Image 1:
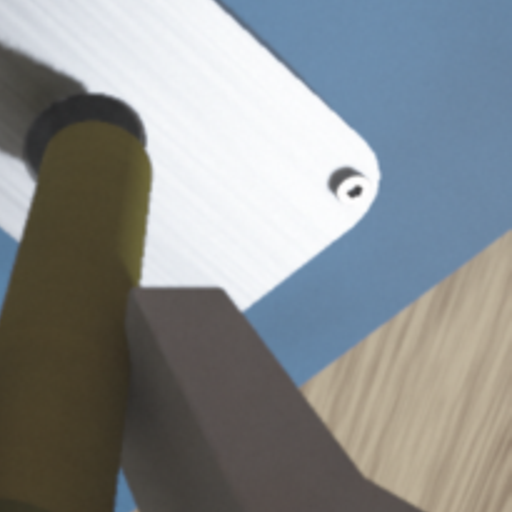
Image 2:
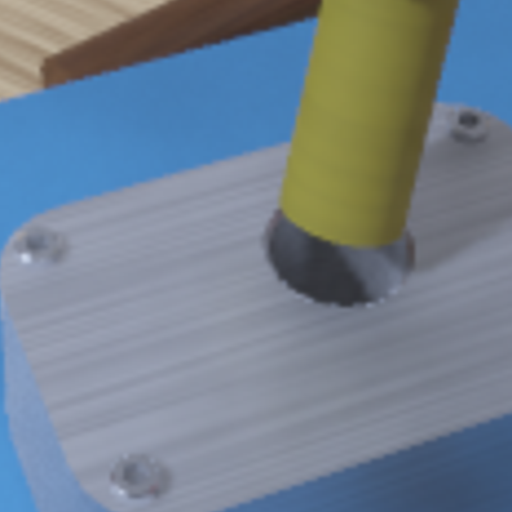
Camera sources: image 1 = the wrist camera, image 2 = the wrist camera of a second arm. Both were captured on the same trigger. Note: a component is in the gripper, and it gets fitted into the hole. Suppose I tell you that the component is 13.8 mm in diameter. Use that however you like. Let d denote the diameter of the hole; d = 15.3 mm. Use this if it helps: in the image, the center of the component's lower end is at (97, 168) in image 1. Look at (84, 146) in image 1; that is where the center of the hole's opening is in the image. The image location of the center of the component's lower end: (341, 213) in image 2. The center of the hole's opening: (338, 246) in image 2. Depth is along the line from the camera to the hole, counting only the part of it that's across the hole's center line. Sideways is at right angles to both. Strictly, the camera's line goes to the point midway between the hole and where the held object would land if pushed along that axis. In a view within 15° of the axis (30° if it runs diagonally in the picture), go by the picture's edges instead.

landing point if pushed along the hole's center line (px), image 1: (85, 146)
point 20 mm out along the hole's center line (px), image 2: (350, 115)
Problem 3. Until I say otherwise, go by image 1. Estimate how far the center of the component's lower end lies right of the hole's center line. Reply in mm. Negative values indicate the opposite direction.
0
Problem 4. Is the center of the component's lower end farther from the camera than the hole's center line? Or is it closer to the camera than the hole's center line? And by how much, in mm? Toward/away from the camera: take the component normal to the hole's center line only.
0 mm
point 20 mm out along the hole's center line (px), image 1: (132, 235)
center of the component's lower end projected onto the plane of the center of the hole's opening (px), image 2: (338, 247)
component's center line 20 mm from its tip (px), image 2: (380, 44)
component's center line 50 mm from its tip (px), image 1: (45, 432)
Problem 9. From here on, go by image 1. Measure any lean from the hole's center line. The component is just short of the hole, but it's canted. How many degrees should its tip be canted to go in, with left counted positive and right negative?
+19°
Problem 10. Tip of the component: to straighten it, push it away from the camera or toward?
Toward
